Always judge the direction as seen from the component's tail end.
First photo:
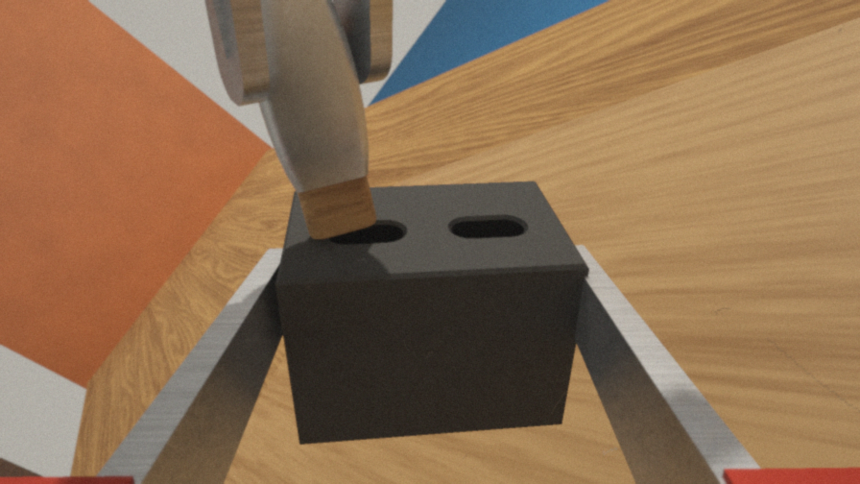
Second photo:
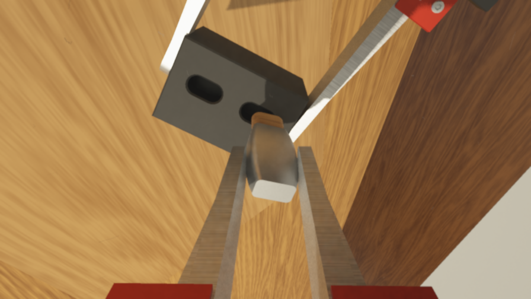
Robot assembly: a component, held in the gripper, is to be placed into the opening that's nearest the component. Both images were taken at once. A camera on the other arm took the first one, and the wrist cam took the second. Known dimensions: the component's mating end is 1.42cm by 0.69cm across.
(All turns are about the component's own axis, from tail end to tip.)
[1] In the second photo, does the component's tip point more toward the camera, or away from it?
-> away
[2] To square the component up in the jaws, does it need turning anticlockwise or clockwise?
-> anticlockwise
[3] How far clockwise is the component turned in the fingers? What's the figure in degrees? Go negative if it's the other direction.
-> 18
